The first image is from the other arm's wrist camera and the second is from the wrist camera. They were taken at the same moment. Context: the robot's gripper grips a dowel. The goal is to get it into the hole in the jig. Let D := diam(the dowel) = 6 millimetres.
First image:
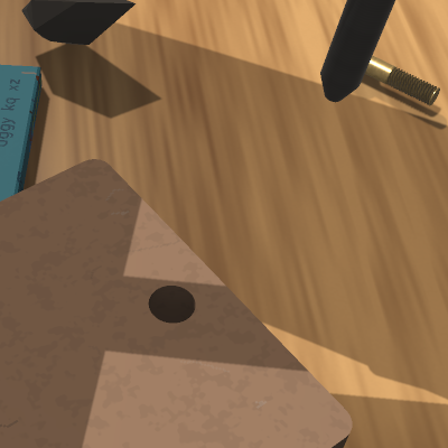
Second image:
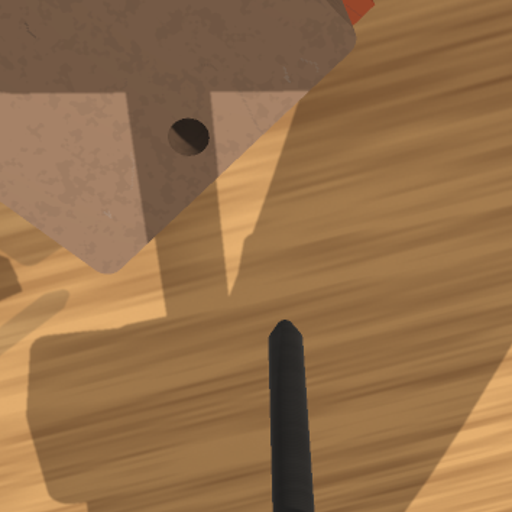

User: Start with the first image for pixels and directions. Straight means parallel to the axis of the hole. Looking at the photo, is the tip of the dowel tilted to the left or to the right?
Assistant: To the left.

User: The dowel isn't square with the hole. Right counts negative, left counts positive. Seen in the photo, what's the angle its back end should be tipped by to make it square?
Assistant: 6°

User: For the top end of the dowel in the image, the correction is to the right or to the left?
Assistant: left

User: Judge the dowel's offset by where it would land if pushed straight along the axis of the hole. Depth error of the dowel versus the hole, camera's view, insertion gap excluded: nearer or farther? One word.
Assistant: farther

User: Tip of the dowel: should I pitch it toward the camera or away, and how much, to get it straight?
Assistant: Toward, 2°

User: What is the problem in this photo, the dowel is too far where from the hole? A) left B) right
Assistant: B

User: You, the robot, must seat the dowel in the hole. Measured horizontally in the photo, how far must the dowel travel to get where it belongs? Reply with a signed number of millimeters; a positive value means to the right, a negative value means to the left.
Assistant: -19 mm

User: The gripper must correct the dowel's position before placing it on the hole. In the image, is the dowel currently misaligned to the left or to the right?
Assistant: To the right
